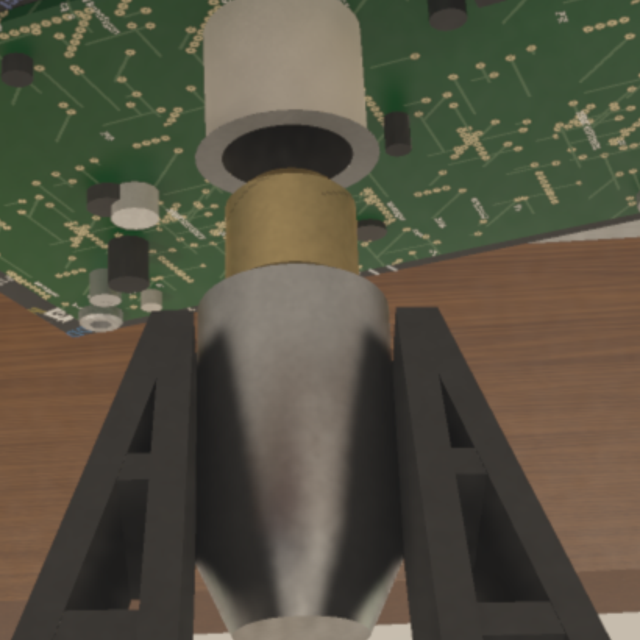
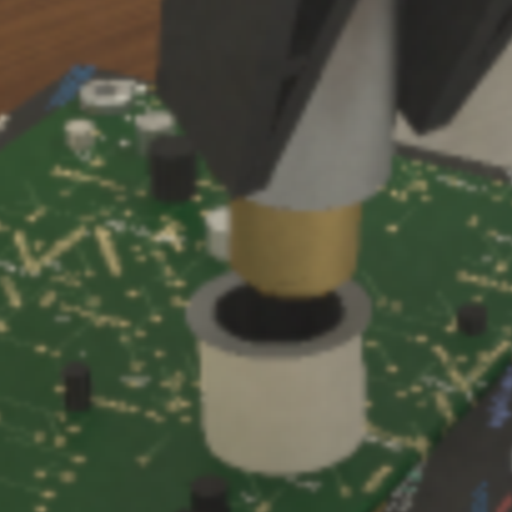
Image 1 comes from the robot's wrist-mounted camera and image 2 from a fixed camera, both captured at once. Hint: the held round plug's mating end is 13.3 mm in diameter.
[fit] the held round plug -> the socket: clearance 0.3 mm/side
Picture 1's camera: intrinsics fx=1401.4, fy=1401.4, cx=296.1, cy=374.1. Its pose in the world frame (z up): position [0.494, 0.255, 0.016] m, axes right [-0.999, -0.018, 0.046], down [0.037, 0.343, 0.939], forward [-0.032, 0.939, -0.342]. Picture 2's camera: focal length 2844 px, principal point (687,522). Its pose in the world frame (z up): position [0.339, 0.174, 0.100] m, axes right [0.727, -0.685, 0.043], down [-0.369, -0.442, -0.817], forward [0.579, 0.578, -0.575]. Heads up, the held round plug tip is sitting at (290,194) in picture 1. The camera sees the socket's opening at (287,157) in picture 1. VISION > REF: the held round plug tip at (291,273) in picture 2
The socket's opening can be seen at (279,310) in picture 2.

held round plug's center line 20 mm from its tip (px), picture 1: (294,368)
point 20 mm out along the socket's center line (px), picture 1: (296,333)
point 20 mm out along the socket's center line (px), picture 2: (271,140)
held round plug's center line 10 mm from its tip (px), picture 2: (296,192)
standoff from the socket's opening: 5.6 mm
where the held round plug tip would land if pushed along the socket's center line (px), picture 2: (293,319)
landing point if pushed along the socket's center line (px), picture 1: (287,146)

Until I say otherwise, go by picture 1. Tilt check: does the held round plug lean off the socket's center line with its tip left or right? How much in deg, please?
1 degree right

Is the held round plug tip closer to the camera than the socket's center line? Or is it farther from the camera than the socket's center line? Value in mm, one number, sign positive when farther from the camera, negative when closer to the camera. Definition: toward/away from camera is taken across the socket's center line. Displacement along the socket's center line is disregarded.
-2.4

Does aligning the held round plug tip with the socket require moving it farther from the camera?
yes

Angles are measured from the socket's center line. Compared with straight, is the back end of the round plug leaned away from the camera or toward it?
Toward the camera

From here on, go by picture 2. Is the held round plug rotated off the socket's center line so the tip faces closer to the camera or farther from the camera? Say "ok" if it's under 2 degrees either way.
farther

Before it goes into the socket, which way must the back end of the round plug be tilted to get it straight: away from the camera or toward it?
The back end must be tilted 5° away from the camera.

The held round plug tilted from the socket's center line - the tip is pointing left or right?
left
